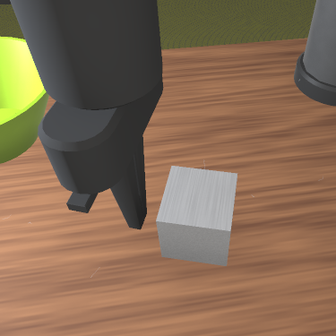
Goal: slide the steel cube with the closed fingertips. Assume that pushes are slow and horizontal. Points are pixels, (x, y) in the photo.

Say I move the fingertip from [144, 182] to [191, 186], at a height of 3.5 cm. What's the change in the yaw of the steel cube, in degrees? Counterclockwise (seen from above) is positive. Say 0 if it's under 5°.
-19
